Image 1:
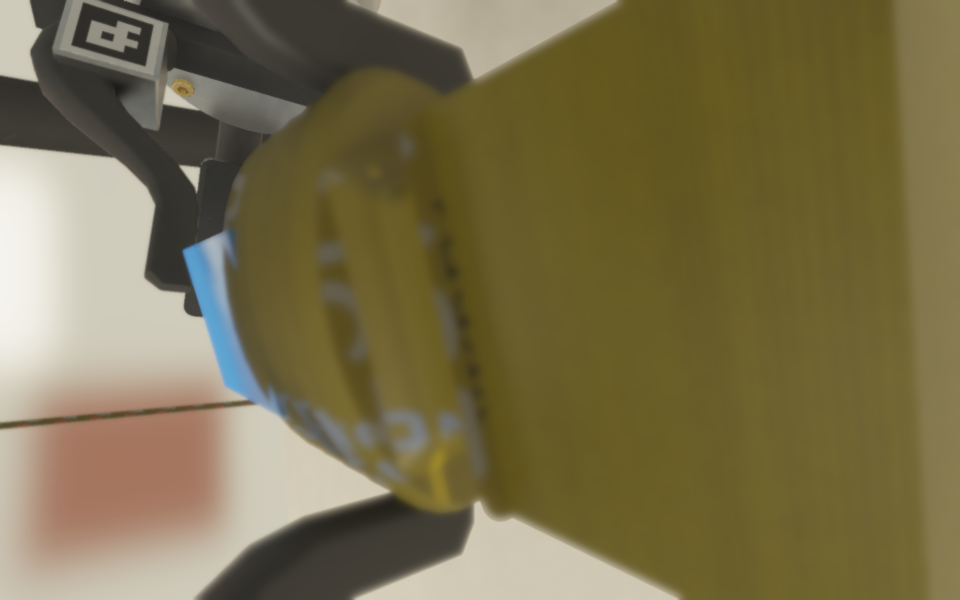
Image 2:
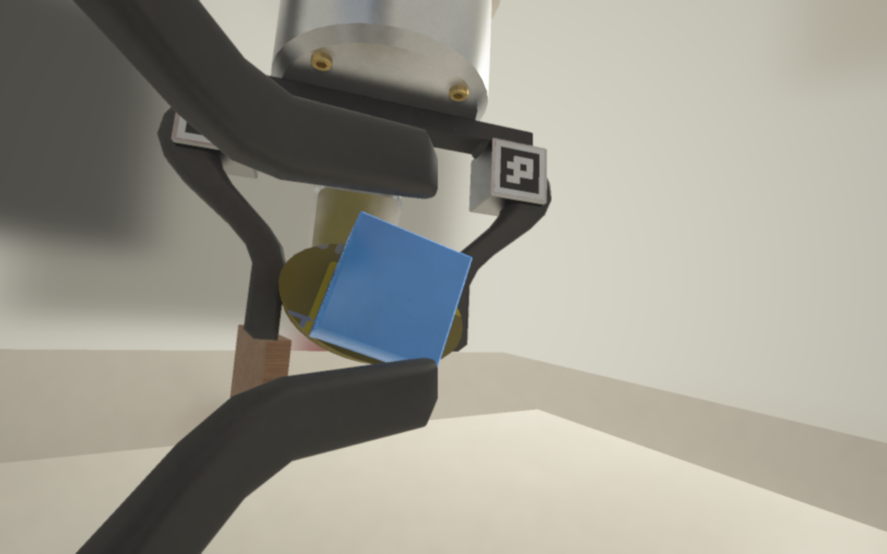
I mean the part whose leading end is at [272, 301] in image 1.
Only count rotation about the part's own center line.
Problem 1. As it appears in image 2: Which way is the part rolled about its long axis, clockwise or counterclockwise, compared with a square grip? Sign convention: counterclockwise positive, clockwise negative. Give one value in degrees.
-15
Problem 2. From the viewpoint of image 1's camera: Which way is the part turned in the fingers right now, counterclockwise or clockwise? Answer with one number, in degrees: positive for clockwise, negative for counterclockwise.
-15
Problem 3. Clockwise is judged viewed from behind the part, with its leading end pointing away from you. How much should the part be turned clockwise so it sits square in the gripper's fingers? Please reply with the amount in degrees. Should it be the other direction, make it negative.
15
